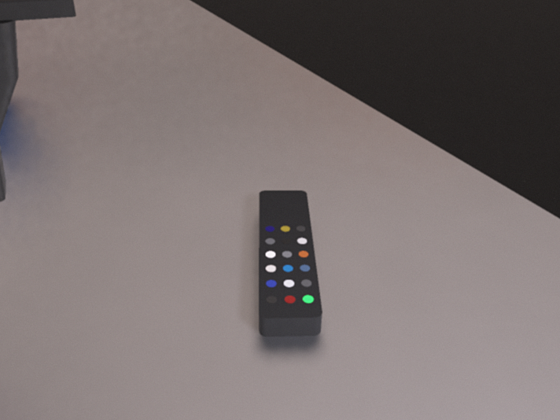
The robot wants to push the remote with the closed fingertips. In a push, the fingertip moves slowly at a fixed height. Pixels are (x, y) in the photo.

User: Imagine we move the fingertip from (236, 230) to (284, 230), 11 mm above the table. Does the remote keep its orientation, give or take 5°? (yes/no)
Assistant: no
